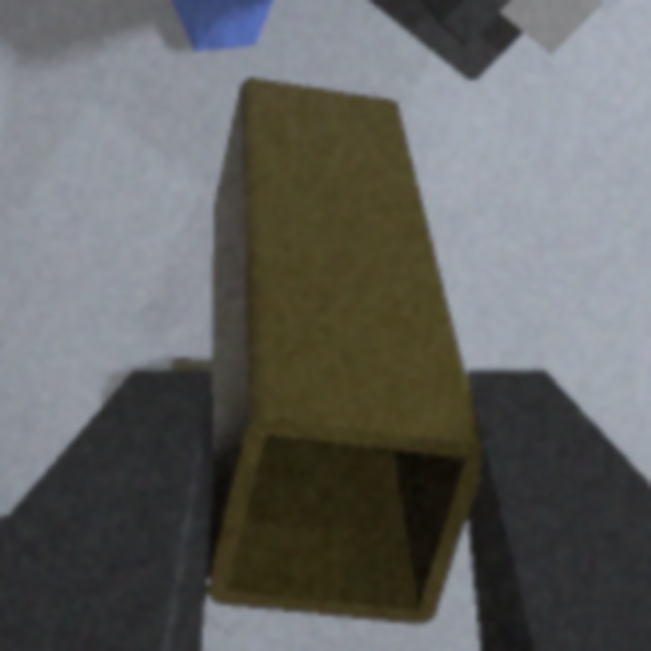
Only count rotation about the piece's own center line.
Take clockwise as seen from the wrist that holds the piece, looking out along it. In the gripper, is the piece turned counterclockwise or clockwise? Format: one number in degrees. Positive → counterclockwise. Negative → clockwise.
-12.2
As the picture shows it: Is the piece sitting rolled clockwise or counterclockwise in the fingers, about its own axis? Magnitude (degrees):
clockwise, 12.2°
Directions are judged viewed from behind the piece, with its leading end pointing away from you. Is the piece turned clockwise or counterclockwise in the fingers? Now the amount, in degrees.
clockwise, 12.2°
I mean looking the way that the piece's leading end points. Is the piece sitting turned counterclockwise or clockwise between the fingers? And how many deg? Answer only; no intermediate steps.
clockwise, 12.2°
